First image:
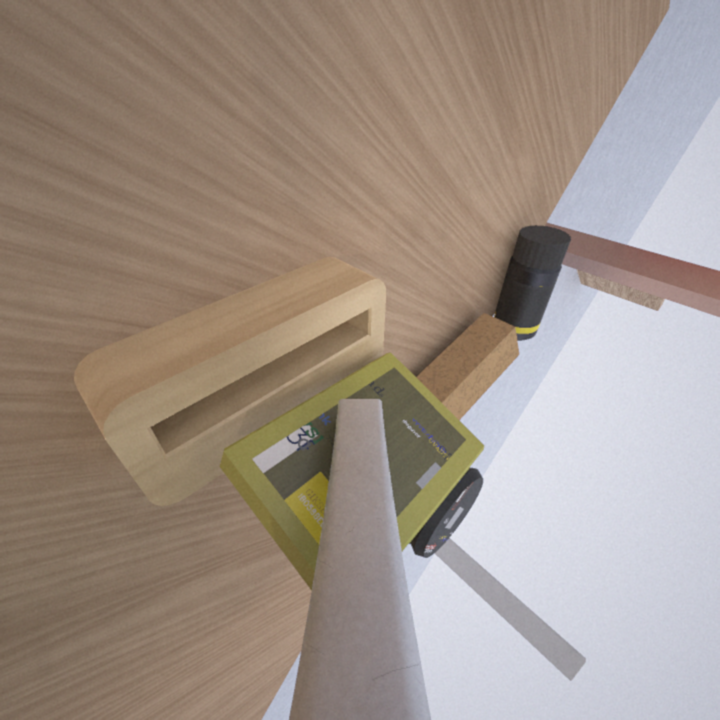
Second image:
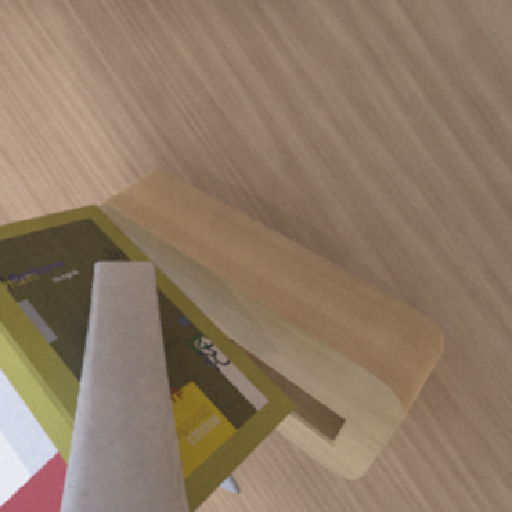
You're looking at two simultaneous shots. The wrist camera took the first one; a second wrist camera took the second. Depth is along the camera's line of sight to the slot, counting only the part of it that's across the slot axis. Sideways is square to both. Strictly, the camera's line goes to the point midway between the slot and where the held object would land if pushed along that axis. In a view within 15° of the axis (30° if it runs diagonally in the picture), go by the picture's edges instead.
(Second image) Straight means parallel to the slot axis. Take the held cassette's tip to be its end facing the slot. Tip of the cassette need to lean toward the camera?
Yes

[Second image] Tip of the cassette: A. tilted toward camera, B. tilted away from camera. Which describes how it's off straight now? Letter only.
B

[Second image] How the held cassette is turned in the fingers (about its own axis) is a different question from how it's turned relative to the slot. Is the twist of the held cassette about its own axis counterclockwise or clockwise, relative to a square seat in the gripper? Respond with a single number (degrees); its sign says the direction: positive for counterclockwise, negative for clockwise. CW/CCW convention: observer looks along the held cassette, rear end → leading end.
-10

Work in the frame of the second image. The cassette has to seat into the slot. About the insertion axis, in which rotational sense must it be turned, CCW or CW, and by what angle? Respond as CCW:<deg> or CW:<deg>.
CCW:11

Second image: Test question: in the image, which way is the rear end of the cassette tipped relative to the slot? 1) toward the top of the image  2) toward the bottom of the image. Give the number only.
1
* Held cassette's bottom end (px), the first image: x=318, y=397
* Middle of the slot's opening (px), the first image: x=282, y=372
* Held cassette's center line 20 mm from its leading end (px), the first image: x=373, y=459
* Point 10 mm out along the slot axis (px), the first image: x=310, y=395
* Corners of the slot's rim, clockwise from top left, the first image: x=151, y=428, x=370, y=309, x=369, y=335, x=166, y=455
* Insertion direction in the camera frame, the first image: [-0.69, -0.47, 0.54]
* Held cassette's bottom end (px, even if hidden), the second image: x=177, y=303
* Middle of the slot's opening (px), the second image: x=210, y=339
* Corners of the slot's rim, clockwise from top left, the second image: x=113, y=256, x=345, y=421, x=332, y=444, x=113, y=280
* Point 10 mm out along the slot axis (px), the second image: x=178, y=371
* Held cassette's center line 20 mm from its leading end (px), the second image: x=105, y=339
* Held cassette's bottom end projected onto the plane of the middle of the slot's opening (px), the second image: x=190, y=292
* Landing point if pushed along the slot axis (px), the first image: x=308, y=389

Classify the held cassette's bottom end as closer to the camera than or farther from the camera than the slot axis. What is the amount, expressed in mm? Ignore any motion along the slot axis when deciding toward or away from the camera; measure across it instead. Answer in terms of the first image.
11.5 mm farther

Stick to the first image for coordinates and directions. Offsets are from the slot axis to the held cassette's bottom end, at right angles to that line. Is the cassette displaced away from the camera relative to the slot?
Yes
